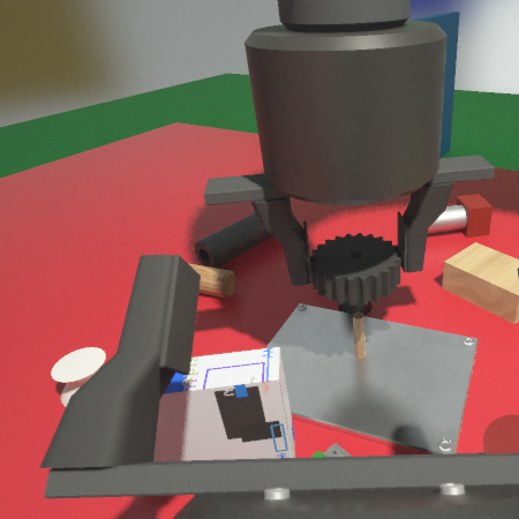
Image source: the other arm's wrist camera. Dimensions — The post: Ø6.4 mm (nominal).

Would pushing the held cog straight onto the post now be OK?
Yes. It's lined up and straight, so push it straight on.
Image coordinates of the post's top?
(358, 315)
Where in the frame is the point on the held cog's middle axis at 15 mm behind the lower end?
(355, 255)
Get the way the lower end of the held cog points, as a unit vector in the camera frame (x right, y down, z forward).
[0.03, 0.85, 0.52]
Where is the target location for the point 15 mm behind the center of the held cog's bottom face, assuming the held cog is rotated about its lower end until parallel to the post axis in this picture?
(355, 255)
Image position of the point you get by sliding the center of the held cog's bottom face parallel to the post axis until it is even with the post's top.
(358, 315)
